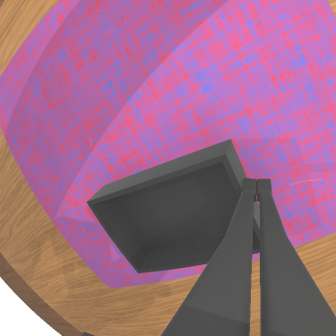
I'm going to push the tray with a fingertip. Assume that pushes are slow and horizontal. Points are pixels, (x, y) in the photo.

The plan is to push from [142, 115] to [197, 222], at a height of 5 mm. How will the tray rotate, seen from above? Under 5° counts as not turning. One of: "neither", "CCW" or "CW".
CW
